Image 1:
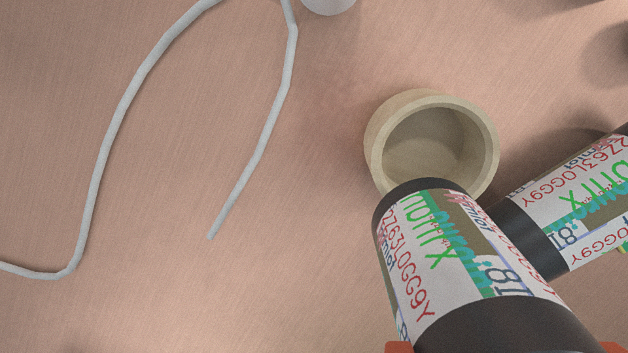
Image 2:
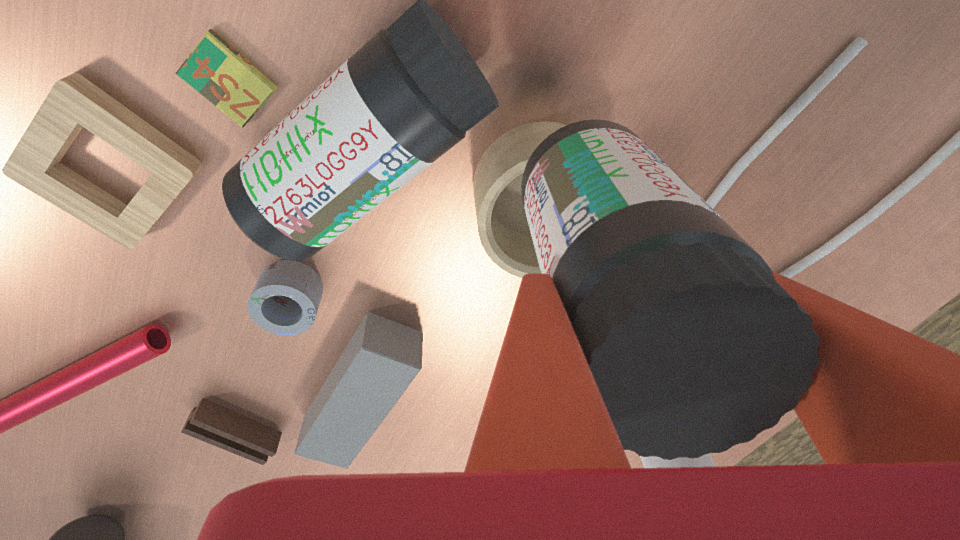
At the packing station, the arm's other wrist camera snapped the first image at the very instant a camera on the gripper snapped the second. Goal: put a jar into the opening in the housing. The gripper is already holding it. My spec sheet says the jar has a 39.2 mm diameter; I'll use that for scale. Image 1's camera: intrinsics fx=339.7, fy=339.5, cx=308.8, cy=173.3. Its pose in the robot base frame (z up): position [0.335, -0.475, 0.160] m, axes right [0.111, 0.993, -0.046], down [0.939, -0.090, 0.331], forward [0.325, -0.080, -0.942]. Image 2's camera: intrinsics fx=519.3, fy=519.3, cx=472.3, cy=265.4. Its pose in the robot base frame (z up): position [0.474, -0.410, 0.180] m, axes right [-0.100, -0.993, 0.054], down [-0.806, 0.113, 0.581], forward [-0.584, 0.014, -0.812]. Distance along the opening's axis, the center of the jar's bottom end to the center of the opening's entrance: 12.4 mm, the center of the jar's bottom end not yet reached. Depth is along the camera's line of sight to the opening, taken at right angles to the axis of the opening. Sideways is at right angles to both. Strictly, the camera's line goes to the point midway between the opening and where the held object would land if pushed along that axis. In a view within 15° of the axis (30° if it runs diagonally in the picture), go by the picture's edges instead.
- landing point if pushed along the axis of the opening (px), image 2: (576, 165)
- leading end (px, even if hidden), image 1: (421, 220)
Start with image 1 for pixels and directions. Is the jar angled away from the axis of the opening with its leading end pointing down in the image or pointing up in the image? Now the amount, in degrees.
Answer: up, 5.2°
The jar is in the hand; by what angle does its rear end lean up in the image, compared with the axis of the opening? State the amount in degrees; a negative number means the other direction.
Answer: -5.2
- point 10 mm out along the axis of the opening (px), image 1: (442, 167)
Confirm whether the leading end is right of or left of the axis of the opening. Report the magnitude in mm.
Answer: left, 6.1 mm
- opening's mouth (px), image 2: (551, 222)
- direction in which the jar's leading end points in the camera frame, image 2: [-0.02, -0.51, 0.86]
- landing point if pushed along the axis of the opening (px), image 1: (413, 207)
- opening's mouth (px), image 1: (434, 159)
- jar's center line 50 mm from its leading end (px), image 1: (478, 328)
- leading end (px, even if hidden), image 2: (585, 183)
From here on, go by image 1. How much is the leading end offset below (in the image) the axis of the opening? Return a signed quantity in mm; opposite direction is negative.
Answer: 20.9
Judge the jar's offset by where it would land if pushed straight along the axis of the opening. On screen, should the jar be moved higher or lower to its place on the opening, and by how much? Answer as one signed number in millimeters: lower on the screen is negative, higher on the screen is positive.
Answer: +20.9 mm
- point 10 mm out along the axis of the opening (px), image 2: (556, 237)
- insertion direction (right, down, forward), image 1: [0.05, -0.33, 0.94]
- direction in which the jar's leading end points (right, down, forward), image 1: [0.01, -0.42, 0.91]
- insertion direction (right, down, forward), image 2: [-0.05, -0.58, 0.81]
